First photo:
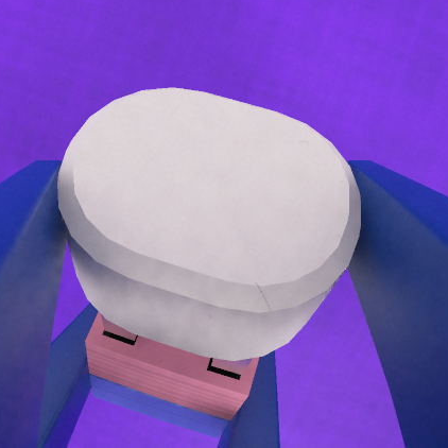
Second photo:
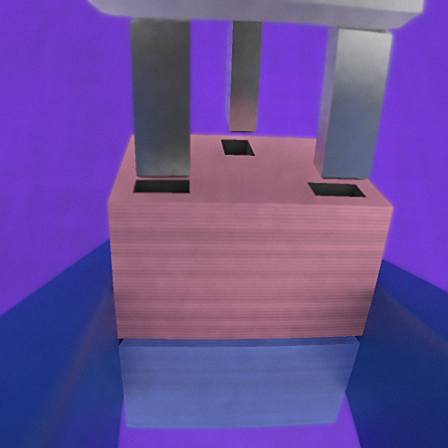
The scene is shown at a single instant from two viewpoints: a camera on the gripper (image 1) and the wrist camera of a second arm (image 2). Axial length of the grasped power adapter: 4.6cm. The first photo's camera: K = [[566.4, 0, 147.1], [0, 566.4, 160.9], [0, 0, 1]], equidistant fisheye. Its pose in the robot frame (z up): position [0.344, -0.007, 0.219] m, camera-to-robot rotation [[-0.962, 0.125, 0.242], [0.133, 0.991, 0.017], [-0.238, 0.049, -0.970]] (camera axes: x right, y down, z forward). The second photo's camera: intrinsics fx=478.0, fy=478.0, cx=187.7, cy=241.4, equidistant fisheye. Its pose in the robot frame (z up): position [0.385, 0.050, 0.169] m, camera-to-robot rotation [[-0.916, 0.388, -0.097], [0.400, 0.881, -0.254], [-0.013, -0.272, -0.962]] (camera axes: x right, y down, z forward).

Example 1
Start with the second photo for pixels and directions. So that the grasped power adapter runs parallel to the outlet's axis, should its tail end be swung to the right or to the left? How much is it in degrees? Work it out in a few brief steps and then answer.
Tip at [245, 143]
10 mm back along its center line: [249, 73]
If it were straight, that would be at [249, 72]
The difference has a component of 0.0 px to the left
At about 7.57 px/mm, that's 0.0 / 7.57 = 0.0 mm
Its tail end leans asin(0.0 / 10) = 0° that way
So: 0°
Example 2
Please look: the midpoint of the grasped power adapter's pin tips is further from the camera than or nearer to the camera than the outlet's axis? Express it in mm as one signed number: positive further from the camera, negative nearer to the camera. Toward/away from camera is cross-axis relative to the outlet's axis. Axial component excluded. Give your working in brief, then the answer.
The second photo: tip at [245, 143], outlet at [242, 162]
The first photo: tip at [190, 302], outlet at [187, 308]
Let g be the gap along the axis, d the offset away from the second photo's camera, and s the offset to the right in the second photo
s ≈ 0.2 mm
In the second photo it looks 2.7 mm out along the axis: 0.95 g + 0.32 d = 2.7
In the first photo it looks 1.3 mm out along the axis: 0.44 g + 0.87 d - 0.2 s = 1.3
Solving: g = 2.8 mm, d = 0.1 mm
So: 0.1
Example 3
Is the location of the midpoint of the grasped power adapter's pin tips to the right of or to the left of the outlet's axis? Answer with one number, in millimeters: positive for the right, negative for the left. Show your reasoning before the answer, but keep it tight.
Tip at [245, 143], outlet at [242, 162]
Gap along the axis ≈ 2.9 mm
Pushed straight in, it lands at [244, 162]
Its miss has a component of 1.6 px to the right
Scale that way ≈ 7.07 px/mm
Offset = 1.6 / 7.07 = 0.2 mm
So: 0.2
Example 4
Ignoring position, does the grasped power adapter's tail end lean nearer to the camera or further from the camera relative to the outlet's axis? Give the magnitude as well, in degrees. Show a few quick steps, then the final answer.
If it were straight, the grasped power adapter would be seen about 74° from end-on
It's seen about 68° from end-on
Its tail end leans 74 - 68 = 6° nearer to the camera, so its tip points further from the camera
So: 6° nearer
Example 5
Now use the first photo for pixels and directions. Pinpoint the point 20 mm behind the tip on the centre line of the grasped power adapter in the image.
[198, 261]
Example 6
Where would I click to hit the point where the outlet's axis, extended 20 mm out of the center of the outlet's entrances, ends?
[200, 260]
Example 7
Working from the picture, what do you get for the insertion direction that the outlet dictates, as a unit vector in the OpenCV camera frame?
[-0.05, 0.65, 0.76]
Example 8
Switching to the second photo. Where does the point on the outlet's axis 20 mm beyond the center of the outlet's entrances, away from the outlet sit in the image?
[249, 19]
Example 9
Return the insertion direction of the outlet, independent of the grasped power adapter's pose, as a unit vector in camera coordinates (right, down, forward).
[-0.02, 0.88, 0.47]
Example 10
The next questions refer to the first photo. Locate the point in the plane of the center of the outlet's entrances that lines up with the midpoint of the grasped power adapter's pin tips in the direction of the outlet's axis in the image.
[189, 308]
